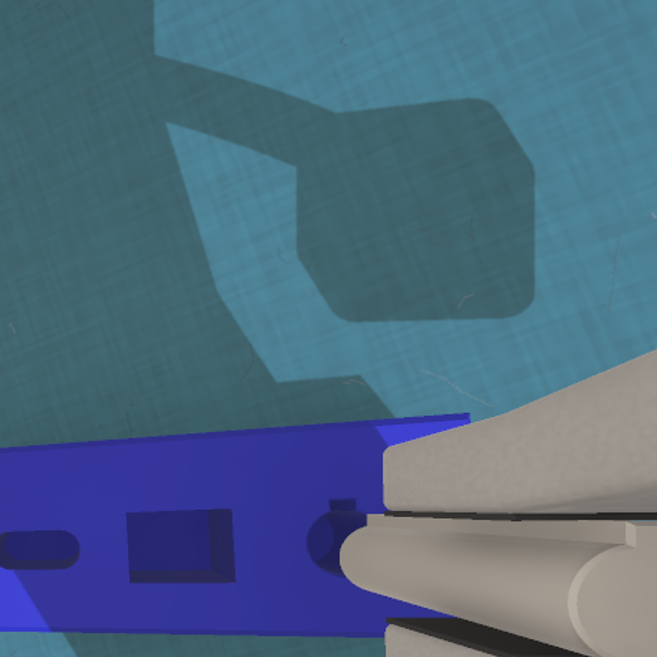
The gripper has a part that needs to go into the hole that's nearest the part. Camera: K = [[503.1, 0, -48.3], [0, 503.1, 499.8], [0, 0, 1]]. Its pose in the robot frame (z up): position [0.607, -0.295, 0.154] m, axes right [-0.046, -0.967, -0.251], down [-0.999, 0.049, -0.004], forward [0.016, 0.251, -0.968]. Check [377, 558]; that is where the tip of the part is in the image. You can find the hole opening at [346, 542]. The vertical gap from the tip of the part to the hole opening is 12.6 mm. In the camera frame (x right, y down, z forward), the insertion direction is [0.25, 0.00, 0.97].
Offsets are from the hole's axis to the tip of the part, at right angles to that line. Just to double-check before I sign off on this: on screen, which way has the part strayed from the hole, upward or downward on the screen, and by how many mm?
Downward, 2 mm
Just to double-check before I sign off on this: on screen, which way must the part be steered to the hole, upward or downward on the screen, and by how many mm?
Upward, 2 mm
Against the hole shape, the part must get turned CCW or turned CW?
CCW
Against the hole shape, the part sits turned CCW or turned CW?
CW
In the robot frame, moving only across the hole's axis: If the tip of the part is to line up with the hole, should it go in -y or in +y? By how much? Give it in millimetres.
0 mm
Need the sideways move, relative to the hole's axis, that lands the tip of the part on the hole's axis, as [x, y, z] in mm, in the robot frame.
[2.0, -0.3, 0.0]
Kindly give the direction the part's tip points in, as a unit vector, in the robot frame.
[-0.01, 0.00, -1.00]
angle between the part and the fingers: 10 deg
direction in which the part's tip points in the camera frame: [0.25, 0.01, 0.97]
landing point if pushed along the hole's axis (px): [345, 552]
